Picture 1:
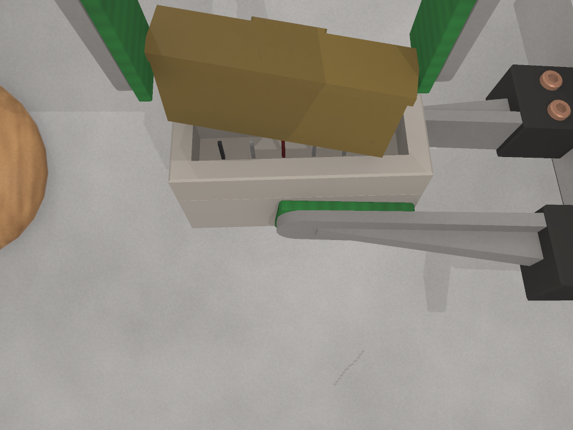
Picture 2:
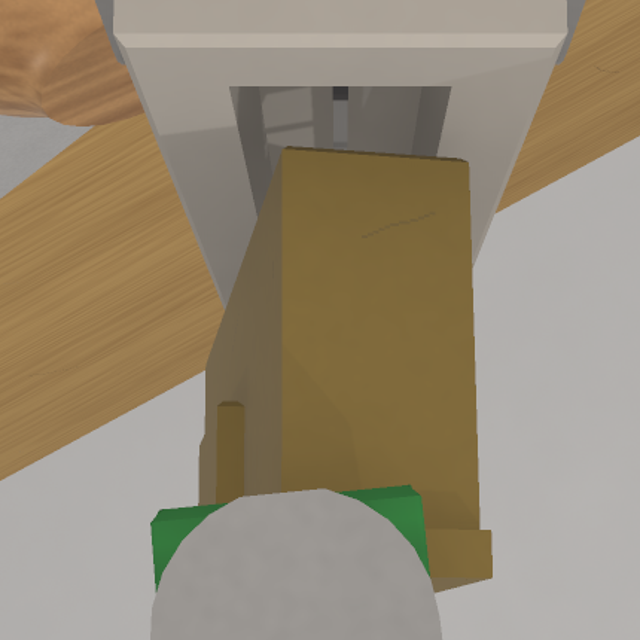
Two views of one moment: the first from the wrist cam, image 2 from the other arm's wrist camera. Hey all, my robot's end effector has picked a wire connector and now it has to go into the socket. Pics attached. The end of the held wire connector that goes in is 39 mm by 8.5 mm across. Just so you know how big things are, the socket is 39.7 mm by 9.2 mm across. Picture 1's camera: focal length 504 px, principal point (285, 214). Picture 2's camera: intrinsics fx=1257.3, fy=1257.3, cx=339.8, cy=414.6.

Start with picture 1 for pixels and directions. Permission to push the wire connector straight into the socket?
No. Swing the wire connector's rear end 3.7° to the left, pivoting on its leading end. Roll it 10.9° anticlockwise, as seen from its rear end. Shift the wire connector 3.7 mm to the right and 2.0 mm toward the viewer. Then guide it straight in.

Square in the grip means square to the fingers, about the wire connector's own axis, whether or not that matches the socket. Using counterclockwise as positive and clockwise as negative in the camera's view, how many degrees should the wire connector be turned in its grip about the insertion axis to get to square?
+10.9°

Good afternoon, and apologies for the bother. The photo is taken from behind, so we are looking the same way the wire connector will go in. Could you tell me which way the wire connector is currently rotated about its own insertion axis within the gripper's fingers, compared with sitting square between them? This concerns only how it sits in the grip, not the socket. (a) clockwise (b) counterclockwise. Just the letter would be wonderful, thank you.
a
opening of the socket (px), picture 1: (299, 135)
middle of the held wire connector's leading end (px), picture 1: (278, 120)
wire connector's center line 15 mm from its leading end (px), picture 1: (282, 67)
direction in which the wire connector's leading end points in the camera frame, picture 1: [-0.05, 0.37, 0.93]
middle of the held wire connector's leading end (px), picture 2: (305, 283)
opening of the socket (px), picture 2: (340, 226)
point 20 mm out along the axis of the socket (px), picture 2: (340, 582)
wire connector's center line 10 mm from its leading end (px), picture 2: (306, 448)
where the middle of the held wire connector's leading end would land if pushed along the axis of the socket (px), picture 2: (305, 244)
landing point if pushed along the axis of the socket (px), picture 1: (278, 127)

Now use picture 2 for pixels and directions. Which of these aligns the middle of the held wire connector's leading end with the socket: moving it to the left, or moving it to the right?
right

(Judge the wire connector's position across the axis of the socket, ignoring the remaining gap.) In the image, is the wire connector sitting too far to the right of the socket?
No
